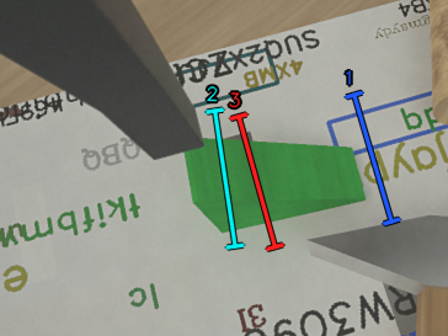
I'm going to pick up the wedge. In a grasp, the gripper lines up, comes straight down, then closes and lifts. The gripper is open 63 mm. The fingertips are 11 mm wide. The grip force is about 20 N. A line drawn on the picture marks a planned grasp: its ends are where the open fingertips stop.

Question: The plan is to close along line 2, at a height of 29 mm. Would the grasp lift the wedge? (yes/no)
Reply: yes
